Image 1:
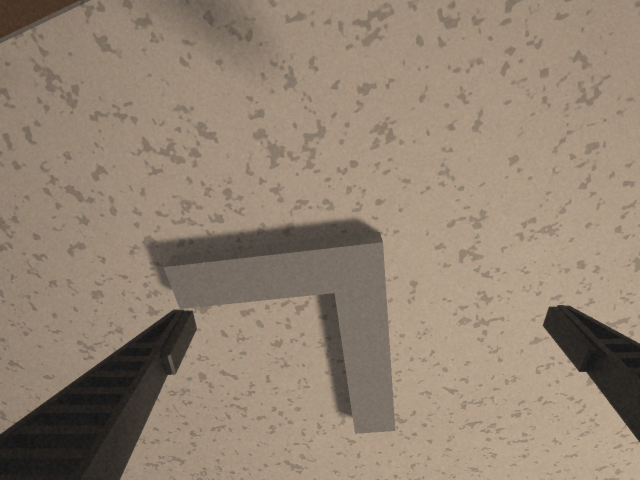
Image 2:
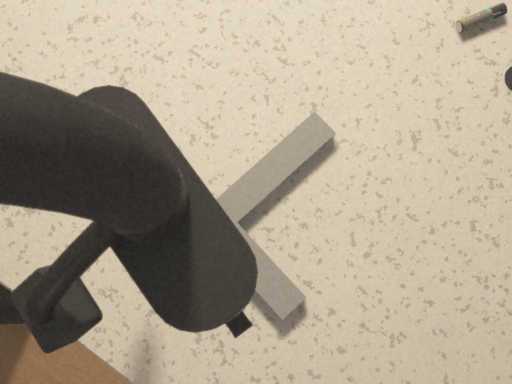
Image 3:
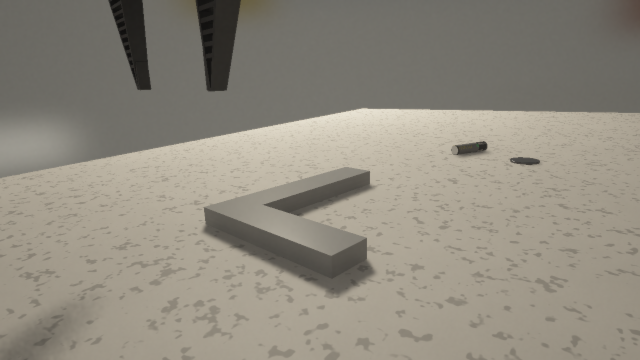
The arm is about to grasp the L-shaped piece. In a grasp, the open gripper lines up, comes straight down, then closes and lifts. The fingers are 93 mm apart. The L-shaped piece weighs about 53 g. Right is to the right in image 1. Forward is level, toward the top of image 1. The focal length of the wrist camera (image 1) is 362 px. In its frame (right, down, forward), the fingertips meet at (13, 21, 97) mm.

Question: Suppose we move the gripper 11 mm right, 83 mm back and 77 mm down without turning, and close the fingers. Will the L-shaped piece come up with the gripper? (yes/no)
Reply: yes

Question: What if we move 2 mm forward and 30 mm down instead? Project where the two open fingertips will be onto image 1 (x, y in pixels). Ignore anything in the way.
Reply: (222, 257) and (499, 253)

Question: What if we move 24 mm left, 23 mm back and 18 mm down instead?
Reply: (153, 337) and (424, 335)
